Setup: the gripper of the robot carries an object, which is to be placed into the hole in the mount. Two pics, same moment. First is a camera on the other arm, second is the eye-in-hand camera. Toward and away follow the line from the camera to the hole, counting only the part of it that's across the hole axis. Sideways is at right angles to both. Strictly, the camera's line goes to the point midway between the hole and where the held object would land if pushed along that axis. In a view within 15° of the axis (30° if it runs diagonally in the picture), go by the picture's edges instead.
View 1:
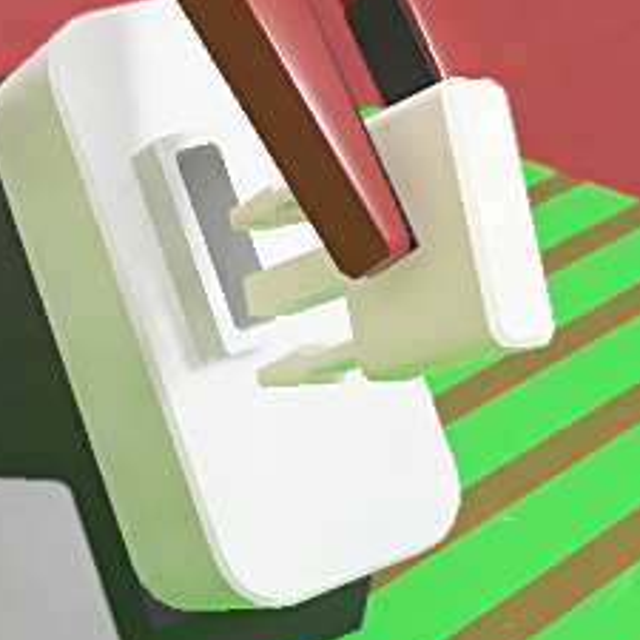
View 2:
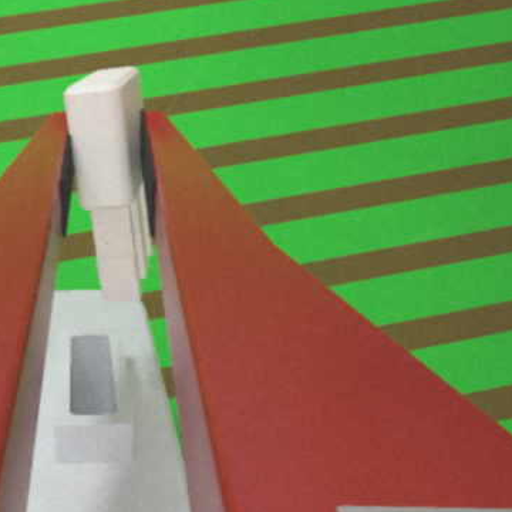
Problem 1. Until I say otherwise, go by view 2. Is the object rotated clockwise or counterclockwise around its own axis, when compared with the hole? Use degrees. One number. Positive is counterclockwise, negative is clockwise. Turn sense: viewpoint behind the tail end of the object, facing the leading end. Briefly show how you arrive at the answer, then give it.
Across its leading end, its midline runs from (112, 275) to (147, 273)
Matched to the hole, that would run from (112, 277) to (147, 272)
So it's rolled about 12° clockwise
=> -12
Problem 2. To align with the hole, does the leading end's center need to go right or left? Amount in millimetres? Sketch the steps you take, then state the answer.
Leading end at (129, 274), hole at (91, 370)
Gap along the axis ≈ 15.7 mm
Pushed straight in, it lands at (130, 341)
Its miss has a component of 38.8 px right
Scale that way ≈ 4.74 px/mm
Offset = 38.8 / 4.74 = 8.2 mm
=> left, 8.2 mm
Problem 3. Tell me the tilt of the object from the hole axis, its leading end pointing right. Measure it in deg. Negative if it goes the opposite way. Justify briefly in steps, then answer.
Leading end at (129, 274)
30 mm back along its center line: (112, 138)
If it were straight, that would be at (129, 136)
The difference has a component of 17.5 px left
At about 4.9 px/mm, that's 17.5 / 4.9 = 3.6 mm
Its tail end leans asin(3.6 / 30) = 7° that way, so its leading end points right
=> +7
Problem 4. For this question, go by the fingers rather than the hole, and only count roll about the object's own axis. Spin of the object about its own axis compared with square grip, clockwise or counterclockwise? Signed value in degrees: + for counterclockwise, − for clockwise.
-9
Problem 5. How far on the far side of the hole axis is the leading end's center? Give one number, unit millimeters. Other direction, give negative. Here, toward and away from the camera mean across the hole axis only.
+12.3
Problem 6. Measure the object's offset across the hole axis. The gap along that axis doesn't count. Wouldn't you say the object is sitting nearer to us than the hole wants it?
No
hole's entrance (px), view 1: (226, 235)
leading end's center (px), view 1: (264, 297)
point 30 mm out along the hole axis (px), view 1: (345, 178)
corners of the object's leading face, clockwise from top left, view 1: (228, 210), (268, 211), (300, 385), (259, 387)
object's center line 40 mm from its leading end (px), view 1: (485, 215)
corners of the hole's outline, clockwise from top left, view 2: (70, 335), (108, 334), (117, 414), (69, 415)
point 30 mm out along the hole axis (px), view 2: (89, 229)
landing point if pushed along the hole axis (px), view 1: (206, 320)
